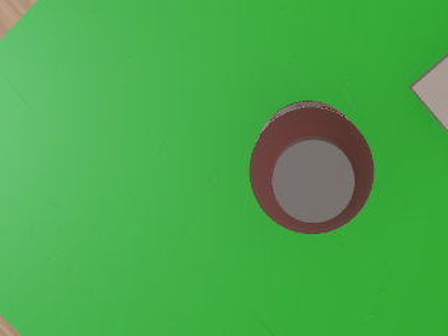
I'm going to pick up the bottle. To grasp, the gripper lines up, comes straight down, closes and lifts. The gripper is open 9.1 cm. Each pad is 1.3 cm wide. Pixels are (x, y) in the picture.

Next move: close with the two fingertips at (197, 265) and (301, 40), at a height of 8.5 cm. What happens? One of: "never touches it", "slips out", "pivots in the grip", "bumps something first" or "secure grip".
slips out
